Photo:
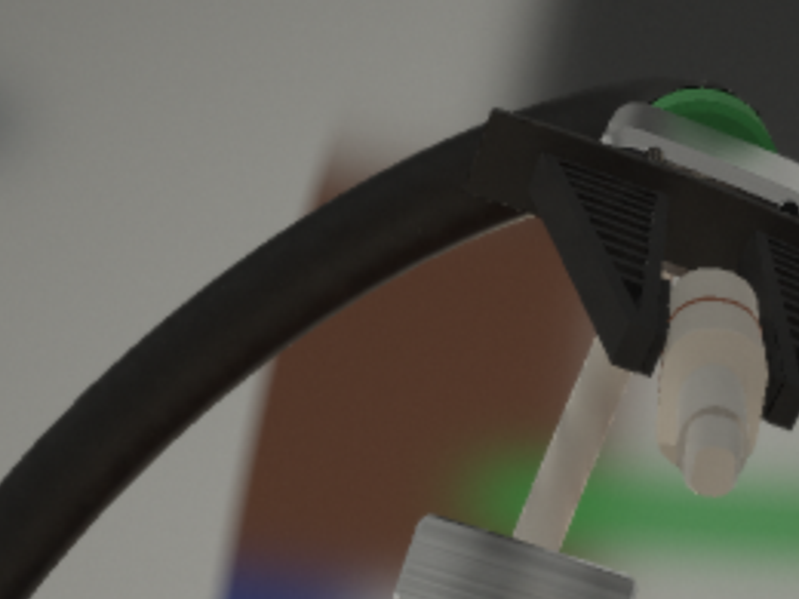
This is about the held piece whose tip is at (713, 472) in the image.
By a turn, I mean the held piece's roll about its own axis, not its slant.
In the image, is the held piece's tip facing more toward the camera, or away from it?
Toward
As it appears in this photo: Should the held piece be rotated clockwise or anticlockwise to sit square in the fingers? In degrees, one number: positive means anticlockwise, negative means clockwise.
-16
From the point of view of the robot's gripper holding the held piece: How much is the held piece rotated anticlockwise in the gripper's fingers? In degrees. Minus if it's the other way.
-16
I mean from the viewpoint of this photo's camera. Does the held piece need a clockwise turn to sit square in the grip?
Yes
